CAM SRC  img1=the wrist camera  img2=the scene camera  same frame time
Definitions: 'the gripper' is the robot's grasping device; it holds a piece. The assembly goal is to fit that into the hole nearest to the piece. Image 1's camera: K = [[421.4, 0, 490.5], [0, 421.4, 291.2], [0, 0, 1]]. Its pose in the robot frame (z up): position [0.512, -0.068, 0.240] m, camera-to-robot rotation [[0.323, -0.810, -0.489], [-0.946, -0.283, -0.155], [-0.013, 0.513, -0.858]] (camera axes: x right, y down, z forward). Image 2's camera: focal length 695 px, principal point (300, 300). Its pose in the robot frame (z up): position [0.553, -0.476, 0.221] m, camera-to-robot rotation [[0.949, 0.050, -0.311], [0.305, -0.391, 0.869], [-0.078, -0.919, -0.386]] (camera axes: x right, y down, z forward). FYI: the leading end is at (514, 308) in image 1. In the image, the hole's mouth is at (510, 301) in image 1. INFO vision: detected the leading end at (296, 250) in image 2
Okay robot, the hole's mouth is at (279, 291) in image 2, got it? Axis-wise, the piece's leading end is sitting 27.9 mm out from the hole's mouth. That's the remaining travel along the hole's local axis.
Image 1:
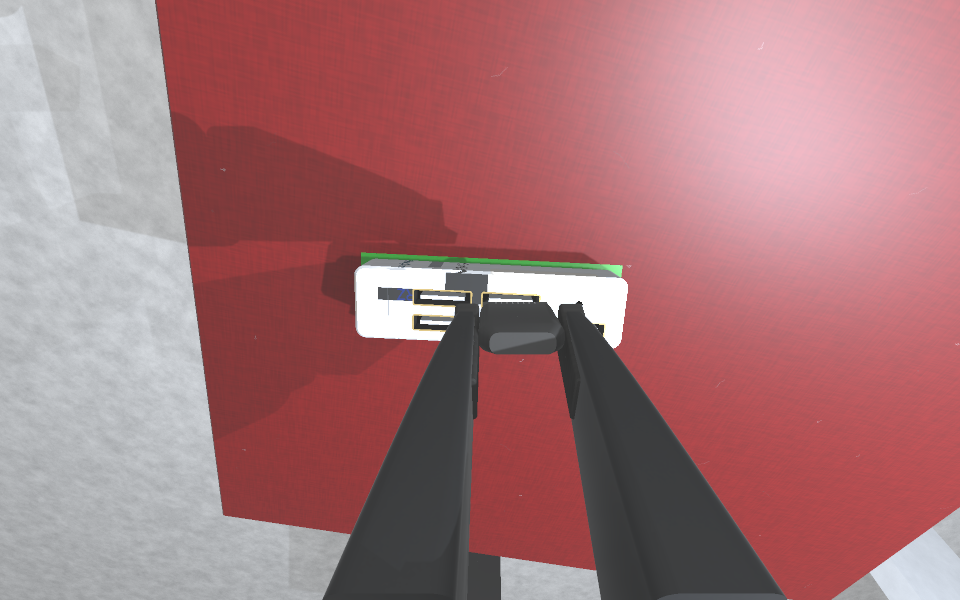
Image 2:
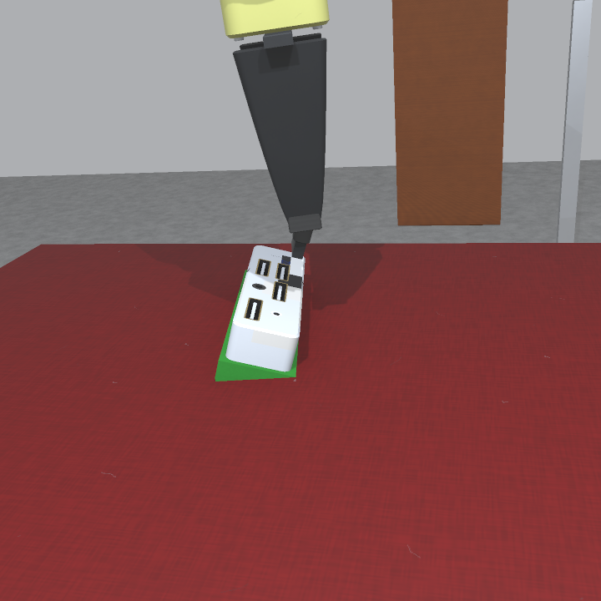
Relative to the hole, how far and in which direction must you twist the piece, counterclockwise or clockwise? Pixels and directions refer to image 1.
Twist it 3° clockwise.
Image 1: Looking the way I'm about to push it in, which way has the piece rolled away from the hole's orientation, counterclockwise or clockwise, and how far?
Counterclockwise, 3°.
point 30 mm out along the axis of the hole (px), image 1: (514, 319)
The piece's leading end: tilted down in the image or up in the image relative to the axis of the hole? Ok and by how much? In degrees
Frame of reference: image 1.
1° down
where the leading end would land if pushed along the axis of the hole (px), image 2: (286, 292)
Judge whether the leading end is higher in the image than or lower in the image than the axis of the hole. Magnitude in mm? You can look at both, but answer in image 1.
4.1 mm higher
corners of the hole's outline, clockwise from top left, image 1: (482, 293), (539, 295), (538, 309), (482, 307)
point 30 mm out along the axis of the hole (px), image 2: (290, 245)
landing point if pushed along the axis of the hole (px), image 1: (511, 293)
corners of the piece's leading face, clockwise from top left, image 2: (291, 241), (301, 244), (302, 259), (291, 257)
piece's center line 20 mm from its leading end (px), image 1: (518, 322)
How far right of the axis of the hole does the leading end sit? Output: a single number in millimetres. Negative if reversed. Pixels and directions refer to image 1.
0.4
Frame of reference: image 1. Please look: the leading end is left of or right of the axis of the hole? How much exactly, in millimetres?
0.4 mm right
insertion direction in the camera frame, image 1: [0.00, -0.23, 0.97]
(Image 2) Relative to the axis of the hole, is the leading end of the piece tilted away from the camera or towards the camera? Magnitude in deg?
0°
